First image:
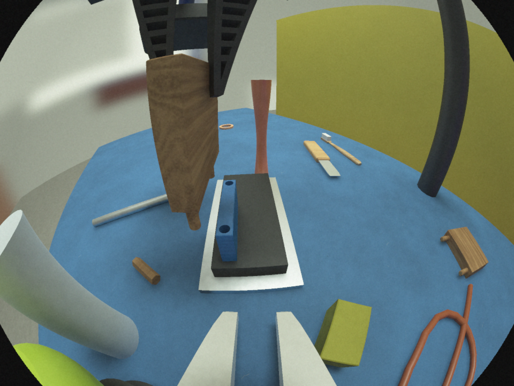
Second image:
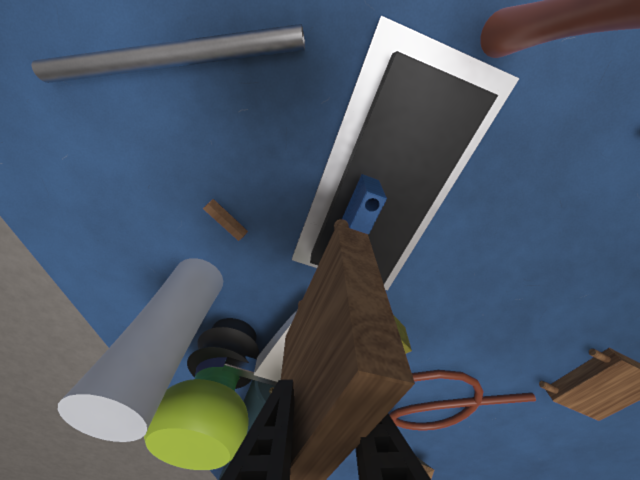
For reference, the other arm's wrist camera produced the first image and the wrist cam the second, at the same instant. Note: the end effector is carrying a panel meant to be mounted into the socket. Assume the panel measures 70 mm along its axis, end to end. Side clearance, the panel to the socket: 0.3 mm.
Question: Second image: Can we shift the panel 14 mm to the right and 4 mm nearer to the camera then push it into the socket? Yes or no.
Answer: No. Swing the panel's rear end 3° to the left, pivoting on its leading end. Then make that move, and push it straight in.
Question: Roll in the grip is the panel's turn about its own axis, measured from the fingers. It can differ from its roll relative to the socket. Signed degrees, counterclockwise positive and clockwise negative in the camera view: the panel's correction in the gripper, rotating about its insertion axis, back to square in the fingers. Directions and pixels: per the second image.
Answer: 22°
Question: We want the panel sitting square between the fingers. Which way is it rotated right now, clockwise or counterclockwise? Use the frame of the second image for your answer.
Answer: Right now it's rotated clockwise, by 22°.
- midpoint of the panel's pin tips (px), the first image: (203, 197)
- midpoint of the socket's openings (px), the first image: (227, 202)
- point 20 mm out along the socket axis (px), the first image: (223, 175)
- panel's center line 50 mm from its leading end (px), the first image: (194, 107)
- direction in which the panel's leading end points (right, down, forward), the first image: [-0.05, 0.81, 0.59]
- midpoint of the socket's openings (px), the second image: (351, 247)
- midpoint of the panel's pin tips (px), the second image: (321, 267)
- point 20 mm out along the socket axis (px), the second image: (354, 273)
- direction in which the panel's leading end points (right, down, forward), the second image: [-0.01, -0.52, 0.86]
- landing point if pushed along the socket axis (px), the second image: (322, 254)
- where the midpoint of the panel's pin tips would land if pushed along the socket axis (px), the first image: (207, 212)
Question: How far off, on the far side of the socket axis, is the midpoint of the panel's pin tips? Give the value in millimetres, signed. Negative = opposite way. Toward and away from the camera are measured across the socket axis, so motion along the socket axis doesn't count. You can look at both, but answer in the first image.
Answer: -6
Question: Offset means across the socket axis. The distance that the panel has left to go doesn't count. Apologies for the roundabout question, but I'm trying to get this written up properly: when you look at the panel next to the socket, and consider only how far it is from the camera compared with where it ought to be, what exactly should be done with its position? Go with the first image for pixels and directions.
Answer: Move it farther from the camera
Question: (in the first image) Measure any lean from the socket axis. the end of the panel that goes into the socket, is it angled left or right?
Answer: left
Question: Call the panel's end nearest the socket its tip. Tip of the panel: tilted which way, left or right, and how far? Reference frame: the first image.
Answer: 4° to the left
